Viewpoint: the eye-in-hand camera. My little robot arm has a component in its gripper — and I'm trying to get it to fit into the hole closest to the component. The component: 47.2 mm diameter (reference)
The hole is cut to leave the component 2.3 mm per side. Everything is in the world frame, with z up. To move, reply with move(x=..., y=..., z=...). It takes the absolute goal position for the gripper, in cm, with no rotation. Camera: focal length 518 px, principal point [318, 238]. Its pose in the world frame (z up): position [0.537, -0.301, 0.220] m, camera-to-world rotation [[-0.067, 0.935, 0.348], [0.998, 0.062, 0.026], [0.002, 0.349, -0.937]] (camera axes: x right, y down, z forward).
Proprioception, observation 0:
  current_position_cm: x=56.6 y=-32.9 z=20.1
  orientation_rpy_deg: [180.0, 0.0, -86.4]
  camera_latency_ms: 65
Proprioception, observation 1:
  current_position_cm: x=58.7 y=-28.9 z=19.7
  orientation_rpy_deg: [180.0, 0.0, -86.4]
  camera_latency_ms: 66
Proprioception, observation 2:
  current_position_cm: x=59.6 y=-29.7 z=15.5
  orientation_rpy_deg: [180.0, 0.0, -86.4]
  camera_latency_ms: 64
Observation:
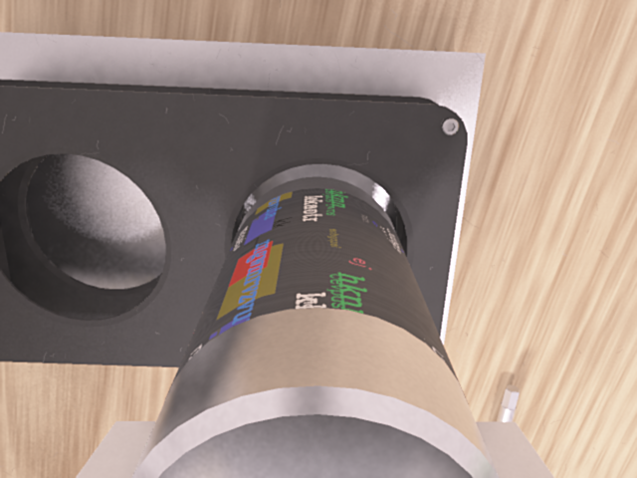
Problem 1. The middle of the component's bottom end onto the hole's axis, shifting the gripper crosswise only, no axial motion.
move(x=59.5, y=-29.6, z=15.5)
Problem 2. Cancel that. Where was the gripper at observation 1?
x=58.7 y=-28.9 z=19.7
